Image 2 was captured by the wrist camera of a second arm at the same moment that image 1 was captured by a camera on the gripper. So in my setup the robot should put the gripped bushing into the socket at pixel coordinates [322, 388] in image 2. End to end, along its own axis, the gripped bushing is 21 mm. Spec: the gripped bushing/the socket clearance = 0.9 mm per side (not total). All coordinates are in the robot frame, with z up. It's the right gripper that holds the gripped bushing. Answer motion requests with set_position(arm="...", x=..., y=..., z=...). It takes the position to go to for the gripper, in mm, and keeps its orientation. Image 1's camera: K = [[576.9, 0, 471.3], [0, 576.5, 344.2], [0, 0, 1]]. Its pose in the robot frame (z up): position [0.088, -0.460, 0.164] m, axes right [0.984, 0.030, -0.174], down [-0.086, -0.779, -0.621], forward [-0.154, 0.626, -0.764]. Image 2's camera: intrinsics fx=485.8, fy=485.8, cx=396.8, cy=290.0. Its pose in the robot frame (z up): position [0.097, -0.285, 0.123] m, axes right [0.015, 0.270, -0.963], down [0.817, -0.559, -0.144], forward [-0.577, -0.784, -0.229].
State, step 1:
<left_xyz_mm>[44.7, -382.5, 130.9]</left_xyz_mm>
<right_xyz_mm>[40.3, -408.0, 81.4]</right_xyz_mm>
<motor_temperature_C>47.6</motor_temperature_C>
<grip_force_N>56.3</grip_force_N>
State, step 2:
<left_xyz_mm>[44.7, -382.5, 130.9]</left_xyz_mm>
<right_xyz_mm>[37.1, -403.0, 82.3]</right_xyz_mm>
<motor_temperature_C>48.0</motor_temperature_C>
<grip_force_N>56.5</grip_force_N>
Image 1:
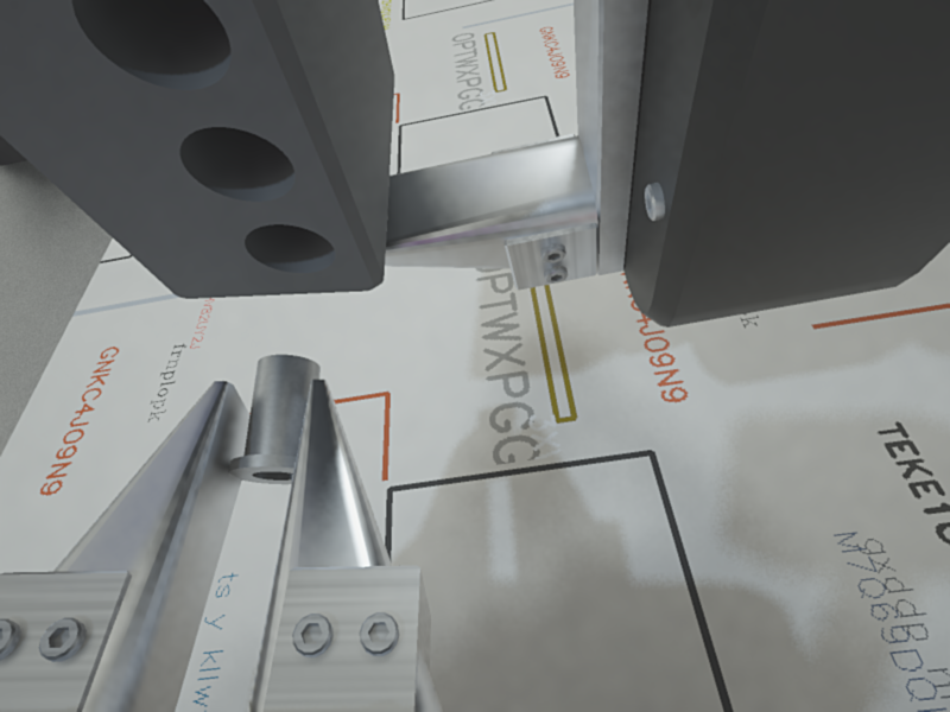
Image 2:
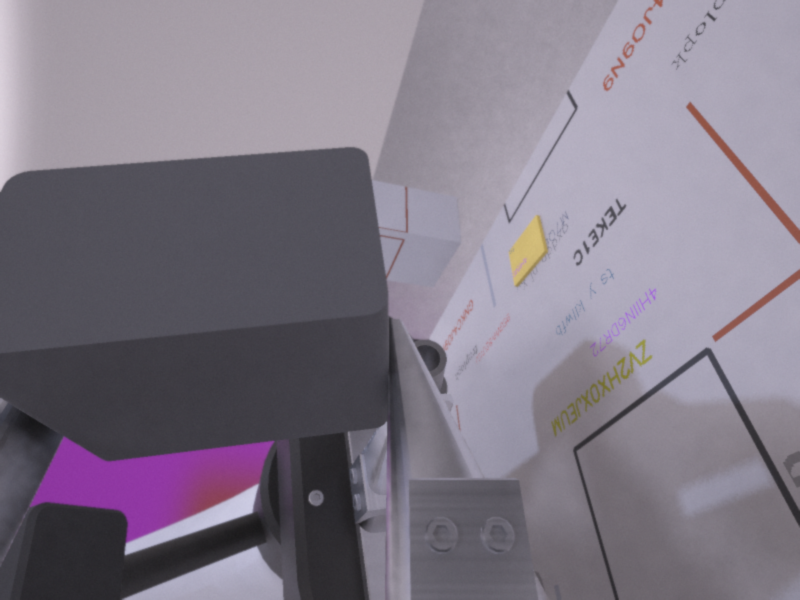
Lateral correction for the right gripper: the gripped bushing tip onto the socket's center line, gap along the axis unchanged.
set_position(arm="right", x=49.1, y=-409.7, z=107.2)
